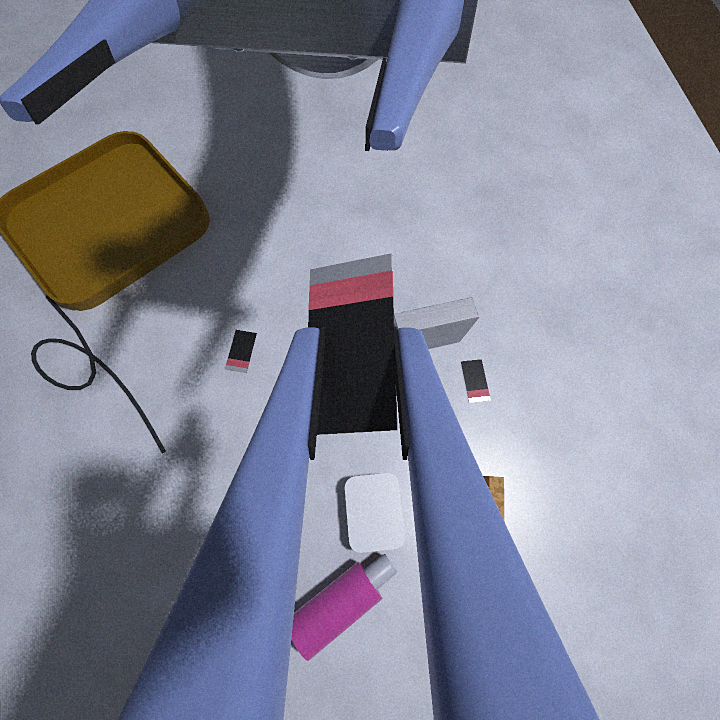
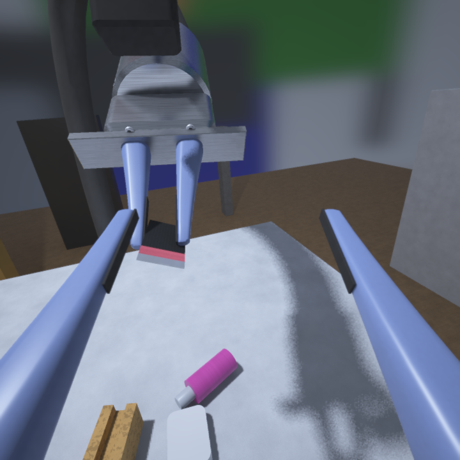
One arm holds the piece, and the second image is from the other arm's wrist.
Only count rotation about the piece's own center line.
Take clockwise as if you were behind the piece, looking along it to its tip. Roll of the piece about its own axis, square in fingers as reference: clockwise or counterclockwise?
Counterclockwise

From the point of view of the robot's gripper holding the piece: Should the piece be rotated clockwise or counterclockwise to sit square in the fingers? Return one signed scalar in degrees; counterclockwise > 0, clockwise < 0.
-19

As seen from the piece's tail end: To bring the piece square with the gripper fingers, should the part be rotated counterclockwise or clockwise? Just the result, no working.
Clockwise

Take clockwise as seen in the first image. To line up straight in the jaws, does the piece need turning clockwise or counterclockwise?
Clockwise
